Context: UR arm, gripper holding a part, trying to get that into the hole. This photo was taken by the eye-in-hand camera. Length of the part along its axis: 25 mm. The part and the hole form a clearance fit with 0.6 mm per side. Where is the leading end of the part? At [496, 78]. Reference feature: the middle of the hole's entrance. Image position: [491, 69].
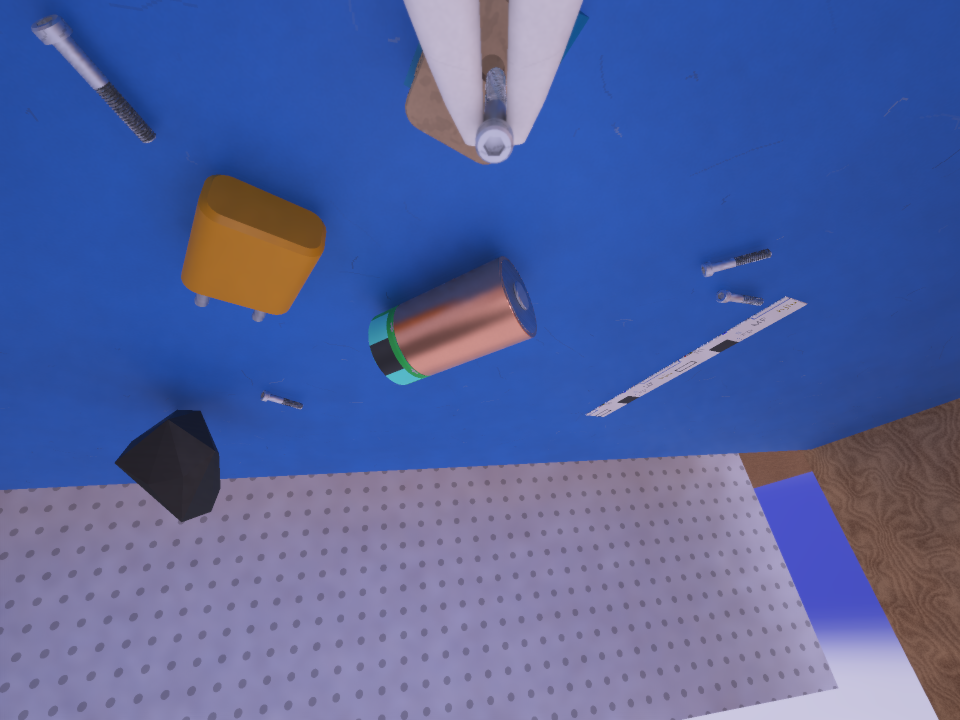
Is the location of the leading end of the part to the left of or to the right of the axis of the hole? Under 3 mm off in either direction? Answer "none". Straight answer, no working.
none
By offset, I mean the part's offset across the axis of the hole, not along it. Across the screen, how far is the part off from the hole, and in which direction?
1.0 mm to the right
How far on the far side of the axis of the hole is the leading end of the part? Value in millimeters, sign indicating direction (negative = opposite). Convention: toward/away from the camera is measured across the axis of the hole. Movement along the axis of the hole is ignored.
0.3
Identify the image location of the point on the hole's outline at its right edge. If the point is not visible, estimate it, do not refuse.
[504, 70]
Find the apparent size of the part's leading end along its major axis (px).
23
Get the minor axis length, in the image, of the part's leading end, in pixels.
20
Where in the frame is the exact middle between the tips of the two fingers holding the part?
[495, 135]
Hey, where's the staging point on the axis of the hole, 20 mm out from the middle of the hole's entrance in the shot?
[488, 118]
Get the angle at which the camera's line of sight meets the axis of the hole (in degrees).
20
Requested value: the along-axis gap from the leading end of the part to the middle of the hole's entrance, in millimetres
3.2
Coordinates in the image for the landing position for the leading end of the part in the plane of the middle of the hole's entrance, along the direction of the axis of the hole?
[496, 71]
